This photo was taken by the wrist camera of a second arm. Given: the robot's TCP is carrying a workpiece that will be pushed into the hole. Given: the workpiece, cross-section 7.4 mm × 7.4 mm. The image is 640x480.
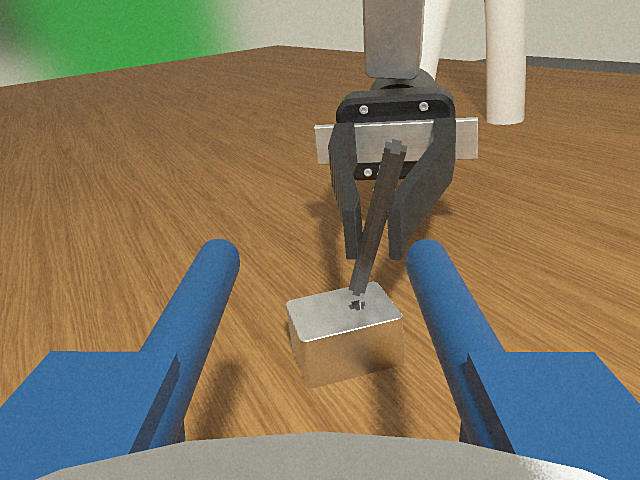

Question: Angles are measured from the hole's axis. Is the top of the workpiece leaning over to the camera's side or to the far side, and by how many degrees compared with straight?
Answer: To the camera's side, 25 degrees.

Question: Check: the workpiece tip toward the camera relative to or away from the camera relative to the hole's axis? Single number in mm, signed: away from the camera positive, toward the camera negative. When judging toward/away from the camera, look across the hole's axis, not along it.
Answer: -1

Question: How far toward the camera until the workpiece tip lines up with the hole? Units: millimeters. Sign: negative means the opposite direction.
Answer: -1

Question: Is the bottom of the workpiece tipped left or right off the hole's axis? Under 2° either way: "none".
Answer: Left

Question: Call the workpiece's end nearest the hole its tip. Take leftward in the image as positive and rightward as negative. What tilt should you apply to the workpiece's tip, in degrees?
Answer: -12°

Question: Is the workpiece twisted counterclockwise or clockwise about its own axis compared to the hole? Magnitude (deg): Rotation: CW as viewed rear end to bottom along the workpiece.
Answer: Clockwise, 26°

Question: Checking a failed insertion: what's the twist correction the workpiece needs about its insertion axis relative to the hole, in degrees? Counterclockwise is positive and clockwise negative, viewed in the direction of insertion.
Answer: 26°
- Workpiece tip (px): [357, 288]
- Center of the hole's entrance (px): [357, 305]
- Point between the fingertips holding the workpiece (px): [372, 235]
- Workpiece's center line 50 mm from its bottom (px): [377, 213]
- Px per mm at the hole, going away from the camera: 1.2
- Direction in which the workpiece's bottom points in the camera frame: [-0.11, 0.66, 0.75]
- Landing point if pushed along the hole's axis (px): [358, 306]
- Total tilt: 28°
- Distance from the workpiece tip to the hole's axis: 1 mm
